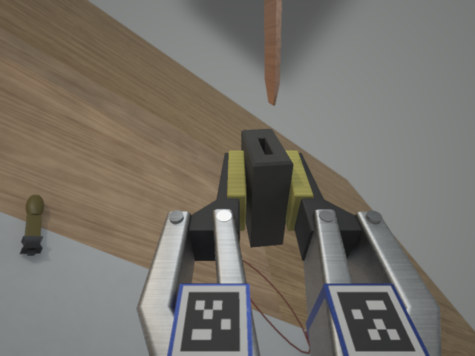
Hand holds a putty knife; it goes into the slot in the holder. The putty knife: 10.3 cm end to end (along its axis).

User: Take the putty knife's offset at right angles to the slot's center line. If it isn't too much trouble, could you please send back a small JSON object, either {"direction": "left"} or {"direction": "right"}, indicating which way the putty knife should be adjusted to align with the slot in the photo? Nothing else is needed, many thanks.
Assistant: {"direction": "left"}
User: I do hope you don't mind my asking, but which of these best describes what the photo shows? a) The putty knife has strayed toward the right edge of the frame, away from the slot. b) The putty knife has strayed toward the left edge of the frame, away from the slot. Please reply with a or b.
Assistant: a
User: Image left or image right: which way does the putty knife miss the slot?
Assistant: Image right
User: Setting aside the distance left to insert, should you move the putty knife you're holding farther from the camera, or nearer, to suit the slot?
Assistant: Nearer
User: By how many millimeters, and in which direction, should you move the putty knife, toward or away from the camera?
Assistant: 3 mm toward the camera
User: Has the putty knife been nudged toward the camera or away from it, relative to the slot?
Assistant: Away from it
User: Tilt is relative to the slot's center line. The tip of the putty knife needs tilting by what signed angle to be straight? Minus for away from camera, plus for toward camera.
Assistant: -4°
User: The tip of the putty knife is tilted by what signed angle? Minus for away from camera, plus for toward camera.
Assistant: +4°
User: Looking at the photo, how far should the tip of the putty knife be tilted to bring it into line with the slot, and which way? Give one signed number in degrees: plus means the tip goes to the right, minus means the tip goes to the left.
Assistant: -4°
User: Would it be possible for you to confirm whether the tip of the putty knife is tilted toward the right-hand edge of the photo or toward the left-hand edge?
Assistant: It is tilted toward the right-hand edge.
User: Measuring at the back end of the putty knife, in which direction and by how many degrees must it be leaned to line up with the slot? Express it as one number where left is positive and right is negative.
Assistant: -4°
